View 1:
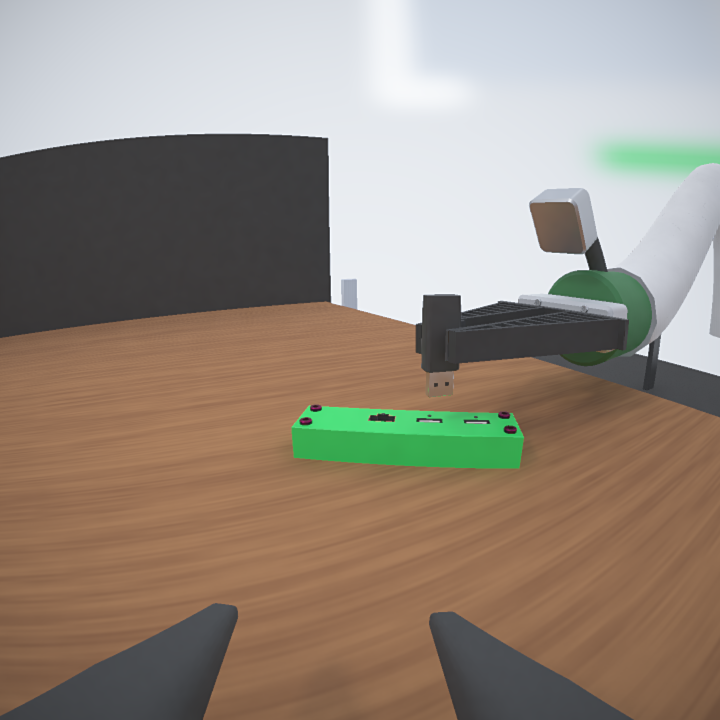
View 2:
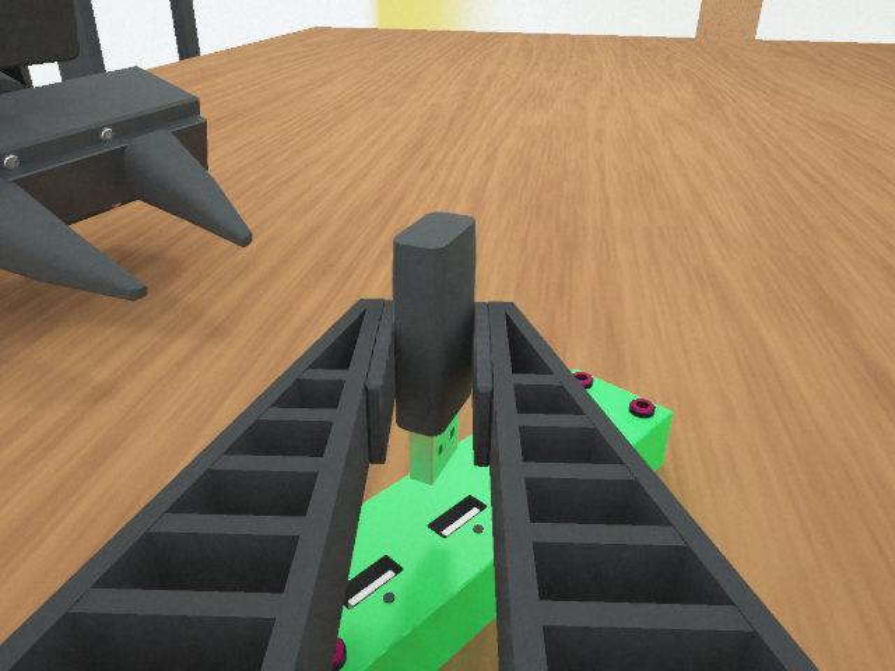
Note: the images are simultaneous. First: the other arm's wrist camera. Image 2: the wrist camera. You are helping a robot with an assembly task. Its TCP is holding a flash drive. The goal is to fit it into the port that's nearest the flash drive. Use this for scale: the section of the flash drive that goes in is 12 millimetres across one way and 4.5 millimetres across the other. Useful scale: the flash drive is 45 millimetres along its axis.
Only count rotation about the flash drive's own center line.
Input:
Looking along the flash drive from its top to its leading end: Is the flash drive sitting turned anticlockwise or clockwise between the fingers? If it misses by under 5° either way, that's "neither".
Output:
clockwise
